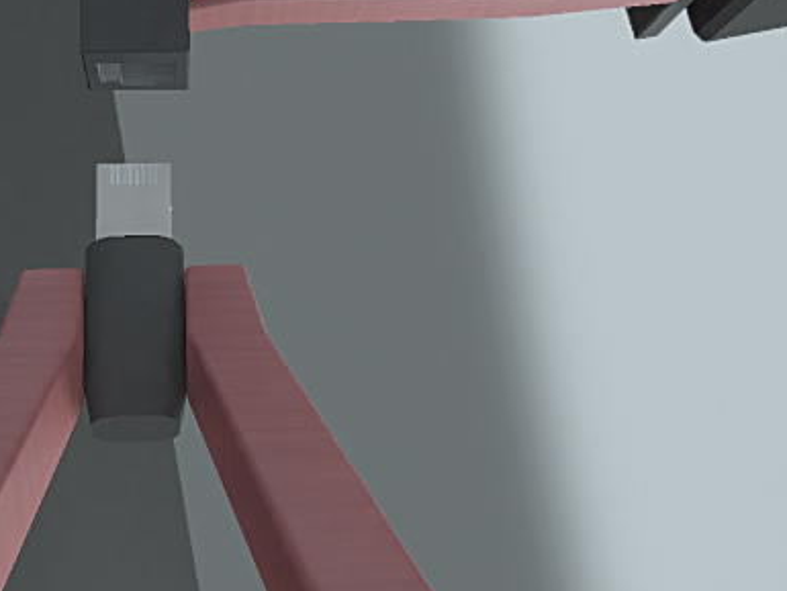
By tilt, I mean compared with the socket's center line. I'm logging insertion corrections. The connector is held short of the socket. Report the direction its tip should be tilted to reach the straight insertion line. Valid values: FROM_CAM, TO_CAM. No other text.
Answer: TO_CAM
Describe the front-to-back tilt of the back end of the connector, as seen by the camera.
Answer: Leaning toward the camera
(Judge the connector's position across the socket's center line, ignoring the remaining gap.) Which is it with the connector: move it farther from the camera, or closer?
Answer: Move it closer to the camera, 7.2 mm.
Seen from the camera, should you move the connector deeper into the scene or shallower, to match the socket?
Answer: Shallower
